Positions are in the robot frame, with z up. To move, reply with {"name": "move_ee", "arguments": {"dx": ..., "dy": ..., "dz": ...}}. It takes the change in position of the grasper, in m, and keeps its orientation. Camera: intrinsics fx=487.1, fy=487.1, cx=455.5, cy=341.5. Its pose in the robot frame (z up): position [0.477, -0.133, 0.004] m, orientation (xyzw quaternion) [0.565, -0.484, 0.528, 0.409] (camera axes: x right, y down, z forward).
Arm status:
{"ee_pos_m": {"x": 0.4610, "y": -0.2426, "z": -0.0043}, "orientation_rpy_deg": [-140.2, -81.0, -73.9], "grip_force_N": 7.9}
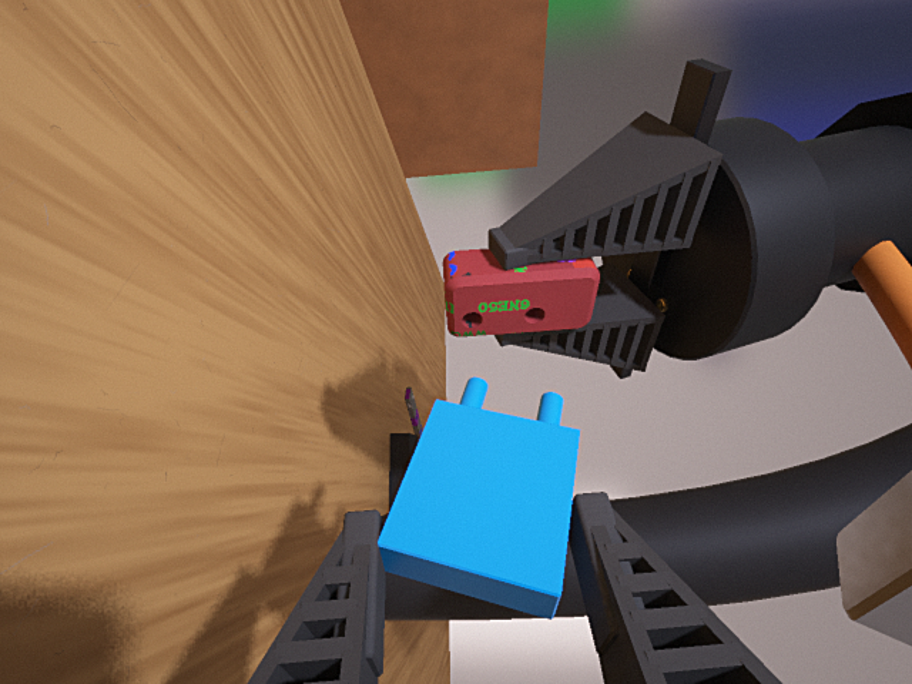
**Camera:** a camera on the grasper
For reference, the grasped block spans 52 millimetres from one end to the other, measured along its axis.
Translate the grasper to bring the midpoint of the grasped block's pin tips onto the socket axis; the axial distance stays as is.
{"name": "move_ee", "arguments": {"dx": -0.0014, "dy": -0.0025, "dz": 0.0017}}
